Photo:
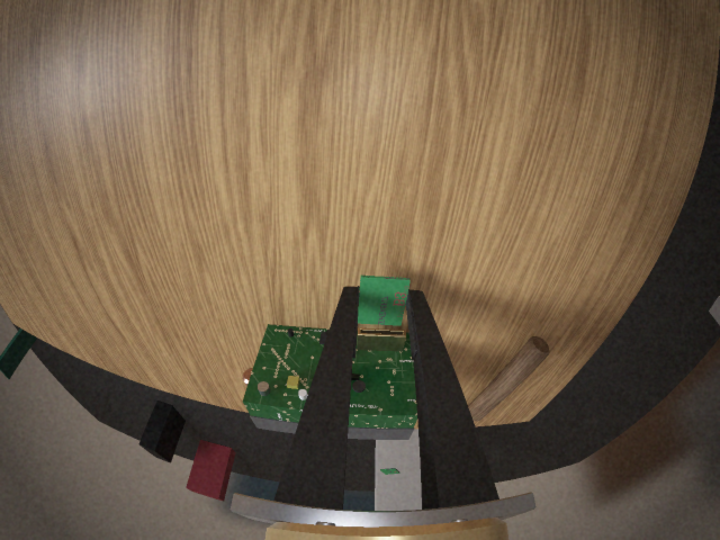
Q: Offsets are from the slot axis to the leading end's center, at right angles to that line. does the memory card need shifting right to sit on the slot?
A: yes
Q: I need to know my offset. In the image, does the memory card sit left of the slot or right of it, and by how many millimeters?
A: Left of it, 2 mm
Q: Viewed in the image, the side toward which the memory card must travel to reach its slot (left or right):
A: Right
